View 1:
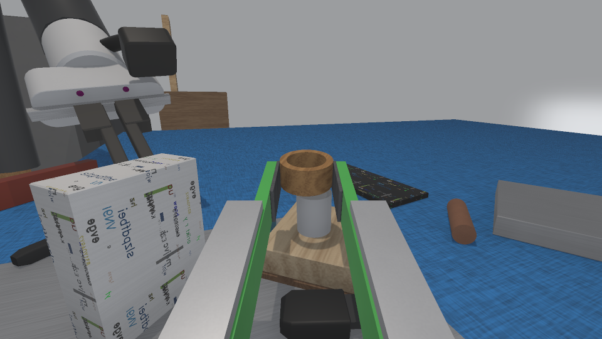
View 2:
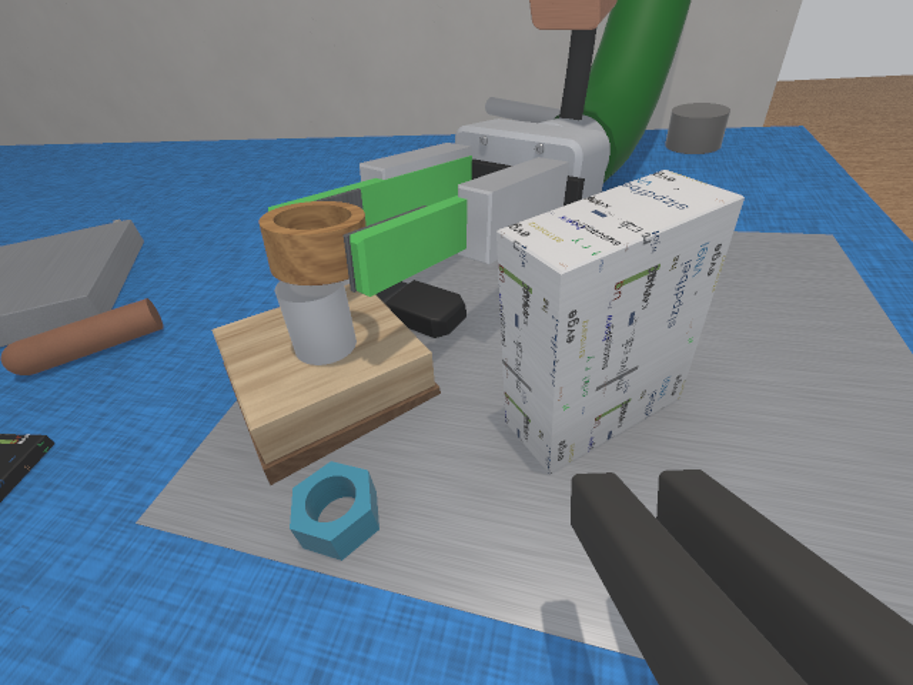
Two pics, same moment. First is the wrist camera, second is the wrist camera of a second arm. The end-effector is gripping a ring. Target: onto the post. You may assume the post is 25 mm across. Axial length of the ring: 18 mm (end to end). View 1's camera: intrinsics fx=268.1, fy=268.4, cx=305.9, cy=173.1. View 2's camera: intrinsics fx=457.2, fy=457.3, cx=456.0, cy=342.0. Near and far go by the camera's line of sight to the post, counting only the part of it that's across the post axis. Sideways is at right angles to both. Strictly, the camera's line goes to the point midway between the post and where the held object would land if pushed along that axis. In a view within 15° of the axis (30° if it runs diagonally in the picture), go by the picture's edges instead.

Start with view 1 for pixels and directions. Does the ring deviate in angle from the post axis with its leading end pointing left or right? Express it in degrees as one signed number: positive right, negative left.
-0.7
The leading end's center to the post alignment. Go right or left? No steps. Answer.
right
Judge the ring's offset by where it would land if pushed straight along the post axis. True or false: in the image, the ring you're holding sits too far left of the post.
True
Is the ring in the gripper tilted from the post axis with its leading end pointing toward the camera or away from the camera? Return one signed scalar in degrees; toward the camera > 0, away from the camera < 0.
-5.2
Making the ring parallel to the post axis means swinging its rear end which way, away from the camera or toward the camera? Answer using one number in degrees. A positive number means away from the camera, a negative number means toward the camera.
5.2
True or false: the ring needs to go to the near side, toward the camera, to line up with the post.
False
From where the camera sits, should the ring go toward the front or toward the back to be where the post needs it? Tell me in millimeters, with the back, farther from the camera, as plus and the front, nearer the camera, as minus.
+3.8 mm
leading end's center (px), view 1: x=306, y=183
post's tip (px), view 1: x=313, y=192
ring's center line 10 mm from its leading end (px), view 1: x=306, y=170
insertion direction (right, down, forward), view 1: [0.01, 0.93, 0.36]
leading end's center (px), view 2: x=321, y=264
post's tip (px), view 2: x=309, y=284
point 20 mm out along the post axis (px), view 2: x=295, y=234
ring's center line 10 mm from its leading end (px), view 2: x=316, y=238
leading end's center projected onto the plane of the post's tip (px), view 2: x=326, y=283
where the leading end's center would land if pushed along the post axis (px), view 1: x=306, y=194
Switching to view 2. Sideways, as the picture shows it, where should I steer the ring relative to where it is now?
Further left
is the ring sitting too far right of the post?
yes
